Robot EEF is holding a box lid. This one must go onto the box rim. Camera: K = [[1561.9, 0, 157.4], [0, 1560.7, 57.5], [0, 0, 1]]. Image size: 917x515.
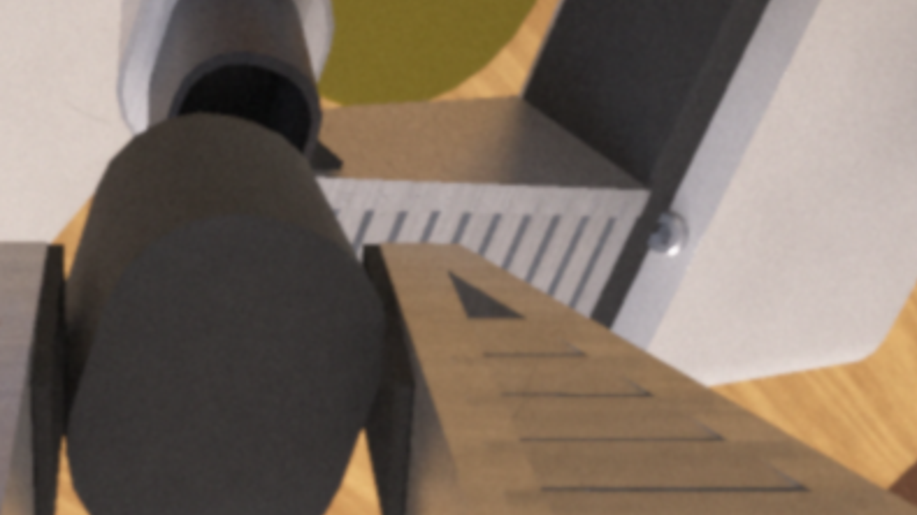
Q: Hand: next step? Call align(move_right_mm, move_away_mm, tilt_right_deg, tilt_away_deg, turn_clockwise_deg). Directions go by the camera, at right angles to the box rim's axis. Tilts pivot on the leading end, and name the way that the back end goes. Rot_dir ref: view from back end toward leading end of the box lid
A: align(3.3, -1.6, -4, 8, -1)

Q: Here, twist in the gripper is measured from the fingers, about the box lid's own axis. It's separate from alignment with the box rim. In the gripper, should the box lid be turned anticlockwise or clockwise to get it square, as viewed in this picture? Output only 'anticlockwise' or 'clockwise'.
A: anticlockwise

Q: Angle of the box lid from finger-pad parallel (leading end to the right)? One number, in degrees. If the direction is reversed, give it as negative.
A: -4

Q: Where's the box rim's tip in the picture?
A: (233, 153)

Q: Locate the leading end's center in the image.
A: (193, 263)

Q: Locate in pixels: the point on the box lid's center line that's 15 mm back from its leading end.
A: (216, 359)

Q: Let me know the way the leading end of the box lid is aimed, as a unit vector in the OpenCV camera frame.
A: [-0.07, -0.24, 0.97]

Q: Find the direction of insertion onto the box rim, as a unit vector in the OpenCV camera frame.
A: [0.00, -0.38, 0.92]

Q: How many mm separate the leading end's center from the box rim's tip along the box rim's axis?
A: 12.9 mm

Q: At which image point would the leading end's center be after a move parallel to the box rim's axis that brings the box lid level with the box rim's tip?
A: (190, 175)

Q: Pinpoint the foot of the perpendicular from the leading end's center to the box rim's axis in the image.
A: (242, 239)

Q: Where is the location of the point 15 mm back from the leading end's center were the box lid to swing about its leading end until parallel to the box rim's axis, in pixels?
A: (199, 394)

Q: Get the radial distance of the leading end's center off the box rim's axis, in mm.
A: 3.7 mm
